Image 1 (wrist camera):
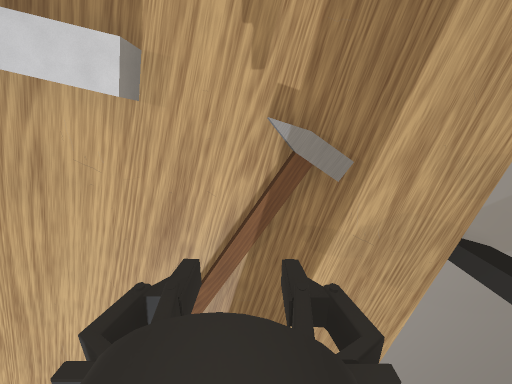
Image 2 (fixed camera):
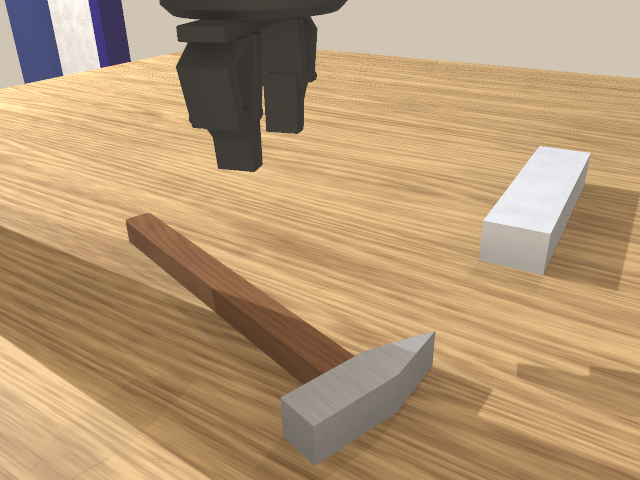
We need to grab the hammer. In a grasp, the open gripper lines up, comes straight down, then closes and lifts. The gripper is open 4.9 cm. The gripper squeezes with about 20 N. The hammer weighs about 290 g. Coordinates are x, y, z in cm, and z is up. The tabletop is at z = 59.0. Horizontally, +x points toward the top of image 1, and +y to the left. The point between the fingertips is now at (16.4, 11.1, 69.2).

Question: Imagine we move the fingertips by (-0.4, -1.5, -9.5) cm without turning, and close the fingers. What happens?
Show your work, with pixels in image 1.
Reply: Open fingertips: (239, 214) and (285, 214)
Their height above the table: 0.6 cm
Way in: clear.
The fingers overlap it by 1.0 cm from their tips.
Width at the pads: 3.3 cm
Once gripped, the pads press on it head-on.
Weight: about 290 g
Center of mass: (300, 166), 6.5 cm horizontally from the middle of where it's gripped
The pads can hold that.
Answer: It's held firmly, and lifts cleanly.

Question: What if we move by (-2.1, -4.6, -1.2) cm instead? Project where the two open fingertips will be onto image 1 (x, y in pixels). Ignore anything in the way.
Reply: (274, 285) and (345, 286)

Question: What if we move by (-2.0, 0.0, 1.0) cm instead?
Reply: (199, 310) and (281, 310)

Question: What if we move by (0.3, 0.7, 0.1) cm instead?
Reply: (188, 268) and (269, 268)

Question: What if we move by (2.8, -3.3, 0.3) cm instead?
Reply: (254, 233) and (343, 233)

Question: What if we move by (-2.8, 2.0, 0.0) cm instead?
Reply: (173, 307) and (249, 307)

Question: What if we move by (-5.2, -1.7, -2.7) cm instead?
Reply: (235, 303) and (295, 303)

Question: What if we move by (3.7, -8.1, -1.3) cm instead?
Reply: (333, 207) and (414, 207)
